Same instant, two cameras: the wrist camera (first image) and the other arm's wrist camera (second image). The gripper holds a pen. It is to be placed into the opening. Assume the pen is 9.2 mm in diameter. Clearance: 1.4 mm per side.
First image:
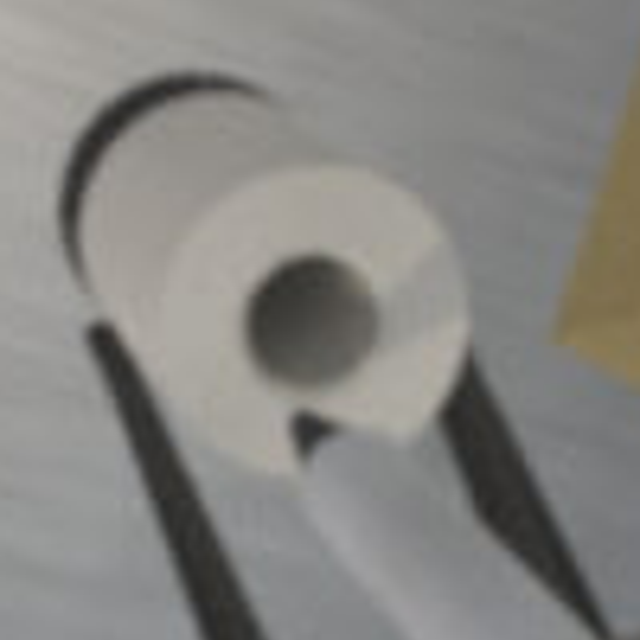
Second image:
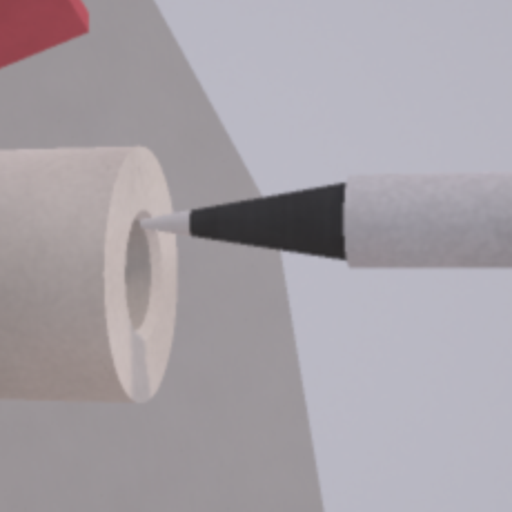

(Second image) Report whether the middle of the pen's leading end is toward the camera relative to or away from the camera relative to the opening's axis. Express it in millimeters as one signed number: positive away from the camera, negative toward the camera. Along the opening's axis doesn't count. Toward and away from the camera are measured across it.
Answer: -5
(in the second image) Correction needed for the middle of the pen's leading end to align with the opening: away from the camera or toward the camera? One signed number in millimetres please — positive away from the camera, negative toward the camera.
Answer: 5
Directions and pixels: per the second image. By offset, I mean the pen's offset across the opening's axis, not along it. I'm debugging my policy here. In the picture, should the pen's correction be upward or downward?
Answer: Downward
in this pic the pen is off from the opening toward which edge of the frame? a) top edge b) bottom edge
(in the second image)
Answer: a
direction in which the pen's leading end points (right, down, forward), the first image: [-0.37, -0.39, 0.85]
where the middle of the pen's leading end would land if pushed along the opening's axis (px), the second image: (130, 223)
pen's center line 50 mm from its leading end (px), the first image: (471, 608)
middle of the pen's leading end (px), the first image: (287, 407)
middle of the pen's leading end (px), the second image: (141, 223)
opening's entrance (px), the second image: (144, 274)
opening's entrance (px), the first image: (316, 325)
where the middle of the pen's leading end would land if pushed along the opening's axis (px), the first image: (284, 403)
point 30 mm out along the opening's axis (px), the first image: (421, 425)
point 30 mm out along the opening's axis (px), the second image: (429, 274)
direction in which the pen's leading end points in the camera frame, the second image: [-0.97, 0.00, 0.26]
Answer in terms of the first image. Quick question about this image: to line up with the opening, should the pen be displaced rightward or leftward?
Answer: It should be displaced rightward.
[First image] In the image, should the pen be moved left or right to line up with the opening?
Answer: Right
